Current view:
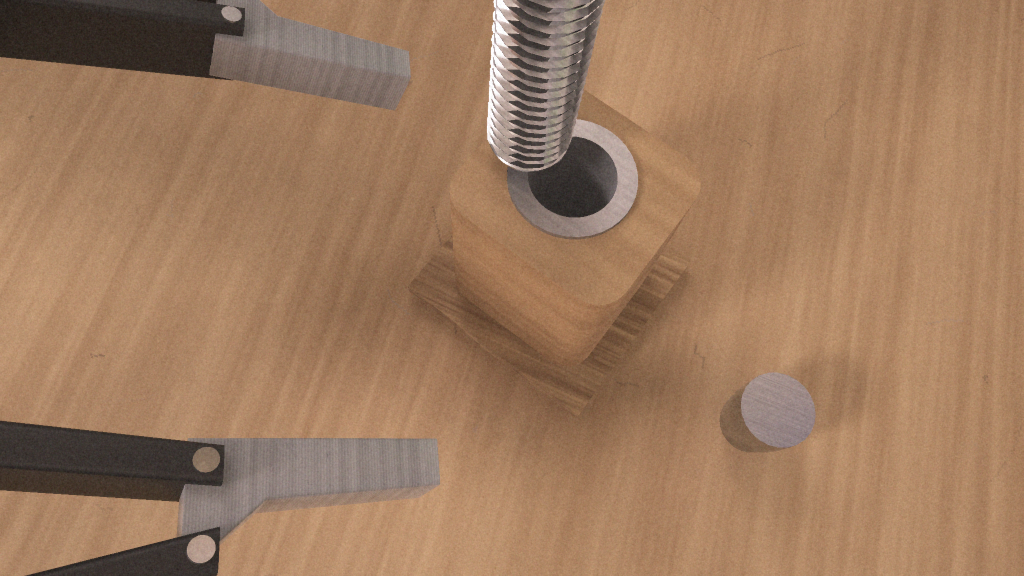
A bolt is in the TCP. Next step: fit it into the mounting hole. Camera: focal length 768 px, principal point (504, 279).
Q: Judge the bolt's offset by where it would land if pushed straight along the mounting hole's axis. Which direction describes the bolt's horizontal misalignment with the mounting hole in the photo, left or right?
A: Left
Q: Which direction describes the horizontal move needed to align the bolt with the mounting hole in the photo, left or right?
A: Right
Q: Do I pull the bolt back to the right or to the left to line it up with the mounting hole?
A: right
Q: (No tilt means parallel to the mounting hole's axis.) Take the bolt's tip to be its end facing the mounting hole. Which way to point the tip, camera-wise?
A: Away from the camera.
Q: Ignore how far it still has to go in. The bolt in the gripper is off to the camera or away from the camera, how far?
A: Away from the camera, 6 mm.
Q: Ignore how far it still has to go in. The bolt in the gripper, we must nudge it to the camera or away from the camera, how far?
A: To the camera, 6 mm.
